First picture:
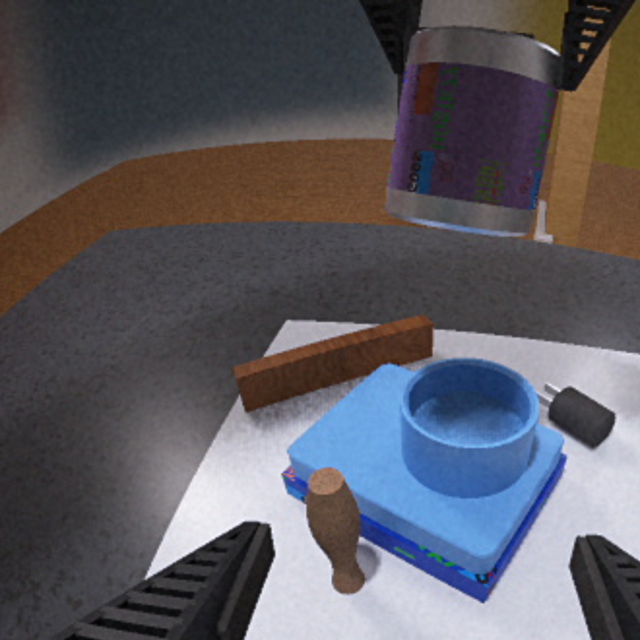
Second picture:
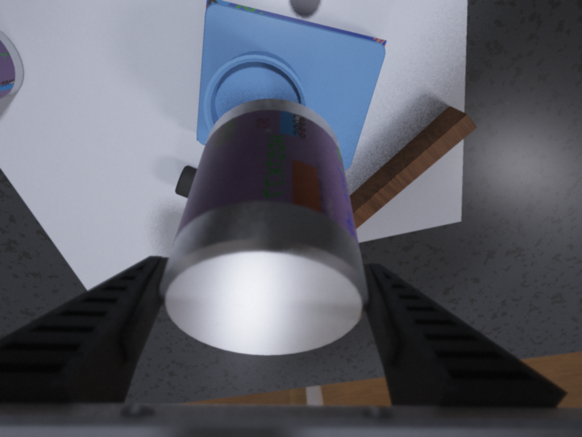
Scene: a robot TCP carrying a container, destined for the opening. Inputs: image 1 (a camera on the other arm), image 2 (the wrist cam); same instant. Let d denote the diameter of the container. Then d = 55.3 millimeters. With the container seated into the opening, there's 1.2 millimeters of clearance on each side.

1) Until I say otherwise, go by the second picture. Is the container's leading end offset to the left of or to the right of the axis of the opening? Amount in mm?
right, 11.4 mm
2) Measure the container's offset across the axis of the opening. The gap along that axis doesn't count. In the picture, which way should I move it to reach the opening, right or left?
left
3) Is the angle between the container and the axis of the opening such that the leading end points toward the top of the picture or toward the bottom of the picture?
up
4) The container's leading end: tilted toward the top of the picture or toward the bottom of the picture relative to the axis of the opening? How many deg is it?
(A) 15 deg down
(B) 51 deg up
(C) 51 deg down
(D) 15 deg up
D
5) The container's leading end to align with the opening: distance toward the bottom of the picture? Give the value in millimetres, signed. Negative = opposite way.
-1.0
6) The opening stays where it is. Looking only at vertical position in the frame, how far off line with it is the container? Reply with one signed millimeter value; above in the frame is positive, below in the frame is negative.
-1.0 mm
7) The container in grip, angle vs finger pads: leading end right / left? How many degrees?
right, 1 deg
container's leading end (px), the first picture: (457, 222)
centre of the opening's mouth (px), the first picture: (469, 398)
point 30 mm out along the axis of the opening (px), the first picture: (474, 344)
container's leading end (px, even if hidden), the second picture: (273, 160)
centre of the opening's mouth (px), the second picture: (256, 112)
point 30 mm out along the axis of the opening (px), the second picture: (253, 124)
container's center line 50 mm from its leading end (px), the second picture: (268, 254)
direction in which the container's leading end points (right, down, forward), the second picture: [0.00, -0.71, 0.71]
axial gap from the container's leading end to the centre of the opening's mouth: 83.6 mm
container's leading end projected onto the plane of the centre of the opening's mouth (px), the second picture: (274, 114)
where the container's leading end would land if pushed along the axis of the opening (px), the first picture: (447, 391)
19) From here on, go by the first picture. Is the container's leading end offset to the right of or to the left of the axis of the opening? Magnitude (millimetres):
left, 10.7 mm
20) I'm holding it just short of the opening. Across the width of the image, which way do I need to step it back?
To the right.
